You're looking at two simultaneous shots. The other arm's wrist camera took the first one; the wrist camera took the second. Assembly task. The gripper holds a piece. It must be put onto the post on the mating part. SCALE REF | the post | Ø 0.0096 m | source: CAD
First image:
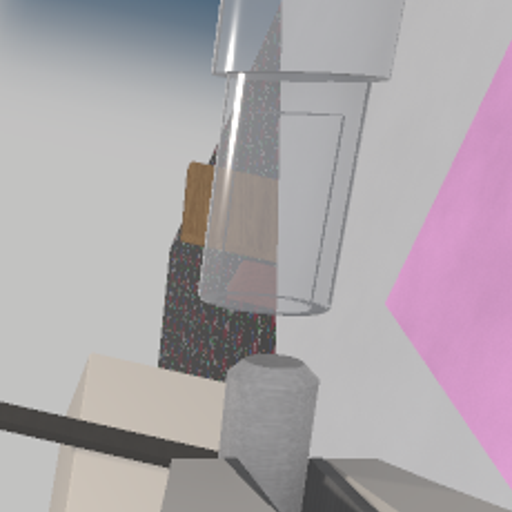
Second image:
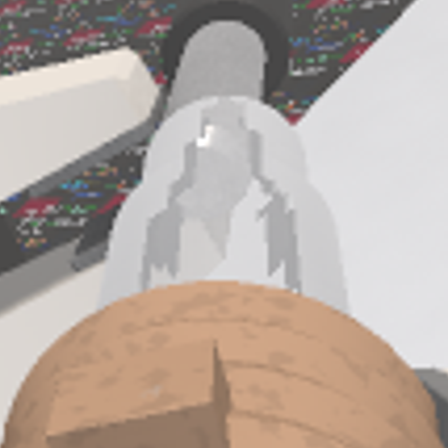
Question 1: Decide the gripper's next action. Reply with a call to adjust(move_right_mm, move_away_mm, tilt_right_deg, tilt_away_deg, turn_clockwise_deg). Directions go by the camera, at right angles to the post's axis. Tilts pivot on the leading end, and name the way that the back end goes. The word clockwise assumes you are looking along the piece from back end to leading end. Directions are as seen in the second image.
adjust(-2.1, 2.8, -2, -1, 0)
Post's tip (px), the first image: [274, 361]
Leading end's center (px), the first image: [262, 303]
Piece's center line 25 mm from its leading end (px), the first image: [300, 59]
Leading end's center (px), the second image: [223, 168]
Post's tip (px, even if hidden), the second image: [197, 177]
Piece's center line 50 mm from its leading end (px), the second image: [218, 385]
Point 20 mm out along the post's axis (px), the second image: [184, 238]
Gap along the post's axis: 6 mm
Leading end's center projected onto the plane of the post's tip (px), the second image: [226, 153]
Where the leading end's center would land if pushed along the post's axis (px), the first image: [257, 353]
